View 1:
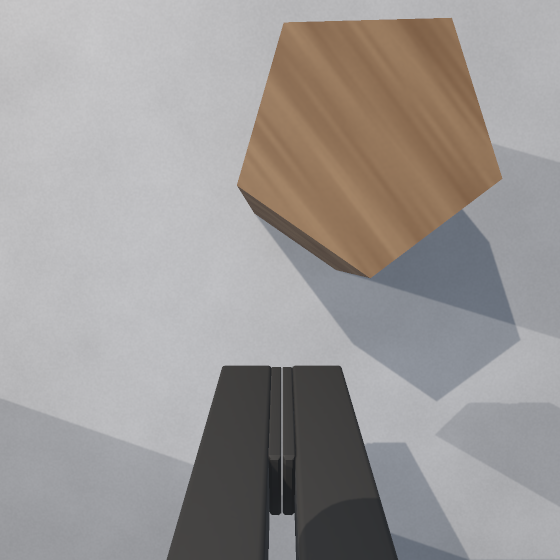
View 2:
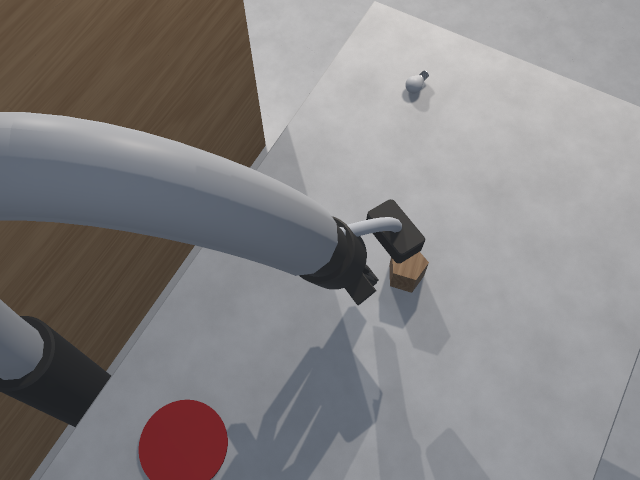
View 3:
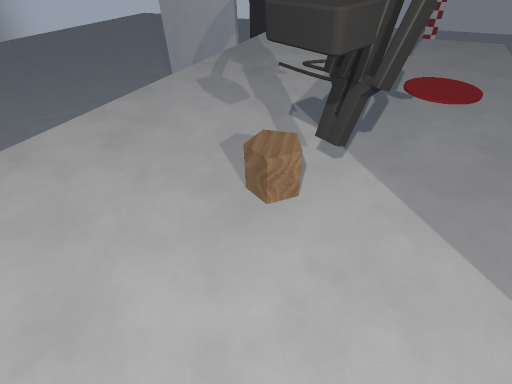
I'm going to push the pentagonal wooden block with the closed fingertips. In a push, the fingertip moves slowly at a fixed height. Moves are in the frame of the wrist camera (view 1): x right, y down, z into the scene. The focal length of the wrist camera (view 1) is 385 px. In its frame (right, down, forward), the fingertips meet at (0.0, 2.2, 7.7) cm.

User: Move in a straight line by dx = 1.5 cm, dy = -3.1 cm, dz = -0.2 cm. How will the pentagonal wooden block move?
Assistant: It slides, and turns counterclockwise by about 20° (seen from above).

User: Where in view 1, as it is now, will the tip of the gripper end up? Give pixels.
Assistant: (356, 235)

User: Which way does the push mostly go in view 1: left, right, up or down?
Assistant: up

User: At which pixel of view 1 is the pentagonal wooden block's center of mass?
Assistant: (347, 167)

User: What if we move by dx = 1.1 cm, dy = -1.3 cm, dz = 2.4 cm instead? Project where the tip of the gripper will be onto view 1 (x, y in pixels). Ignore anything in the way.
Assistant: (321, 317)
